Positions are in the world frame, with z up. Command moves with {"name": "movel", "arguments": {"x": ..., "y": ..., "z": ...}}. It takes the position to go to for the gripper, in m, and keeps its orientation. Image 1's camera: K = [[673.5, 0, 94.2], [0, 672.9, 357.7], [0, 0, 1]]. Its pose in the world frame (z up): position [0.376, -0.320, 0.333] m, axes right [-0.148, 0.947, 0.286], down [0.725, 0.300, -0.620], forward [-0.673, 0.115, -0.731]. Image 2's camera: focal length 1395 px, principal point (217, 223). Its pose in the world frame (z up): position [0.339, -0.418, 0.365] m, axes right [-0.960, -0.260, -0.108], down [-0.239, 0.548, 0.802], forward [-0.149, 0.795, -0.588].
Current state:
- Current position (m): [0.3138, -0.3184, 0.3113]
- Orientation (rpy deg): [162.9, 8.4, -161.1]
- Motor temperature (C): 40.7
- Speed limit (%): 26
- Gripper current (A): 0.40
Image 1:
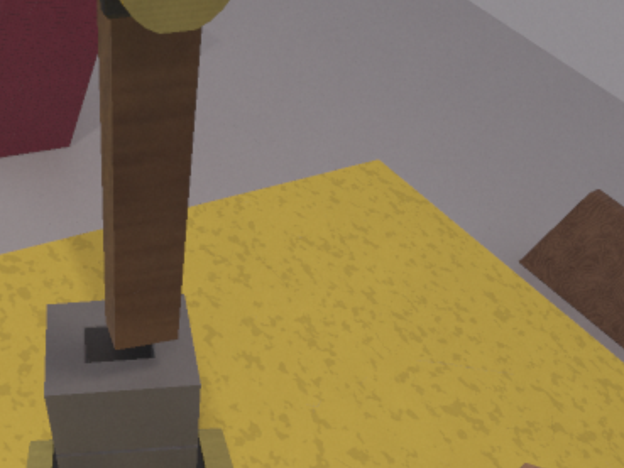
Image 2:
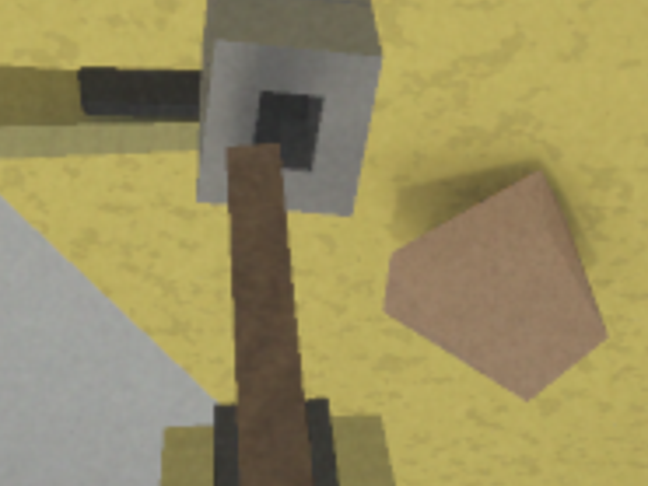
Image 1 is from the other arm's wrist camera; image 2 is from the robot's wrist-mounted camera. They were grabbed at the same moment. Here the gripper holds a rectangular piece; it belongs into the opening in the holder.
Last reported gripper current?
0.40 A
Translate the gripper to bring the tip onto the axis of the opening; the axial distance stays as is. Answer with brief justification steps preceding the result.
Now at [0.3138, -0.3184, 0.3113]
Move by [-0.0026, -0.0032, -0.0012]
x: 0.3138 - 0.0026 = 0.3112
y: -0.3184 - 0.0032 = -0.3216
z: 0.3113 - 0.0012 = 0.3101
Answer: {"name": "movel", "arguments": {"x": 0.3112, "y": -0.3216, "z": 0.3101}}
